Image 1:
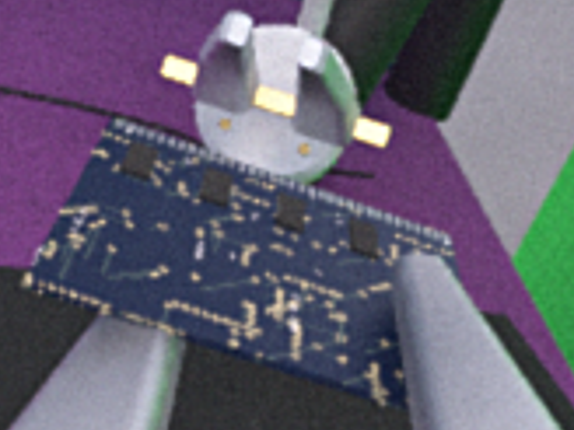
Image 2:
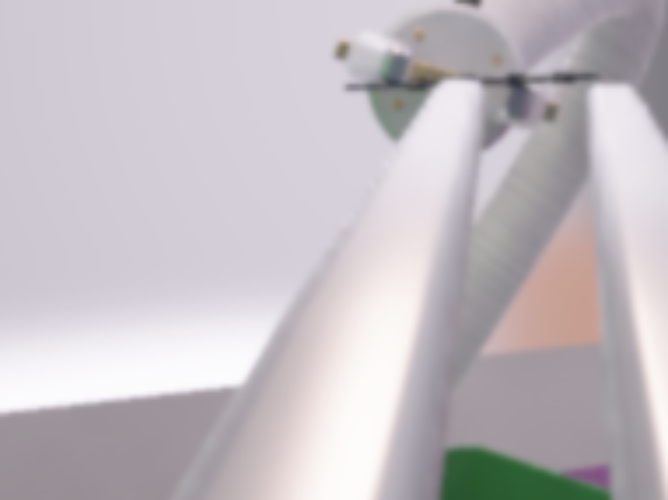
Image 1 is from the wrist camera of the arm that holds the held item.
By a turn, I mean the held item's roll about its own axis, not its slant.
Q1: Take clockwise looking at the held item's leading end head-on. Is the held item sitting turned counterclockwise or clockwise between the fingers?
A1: Counterclockwise
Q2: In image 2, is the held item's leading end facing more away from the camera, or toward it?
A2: Toward
